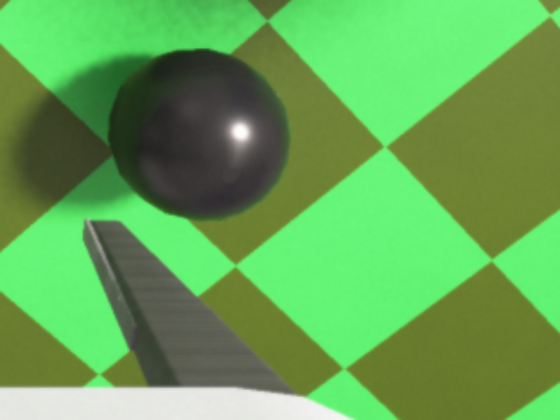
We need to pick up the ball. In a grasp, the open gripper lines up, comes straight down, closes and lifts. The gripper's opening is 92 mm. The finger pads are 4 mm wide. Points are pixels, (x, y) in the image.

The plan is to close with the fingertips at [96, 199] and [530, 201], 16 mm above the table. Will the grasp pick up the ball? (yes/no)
no
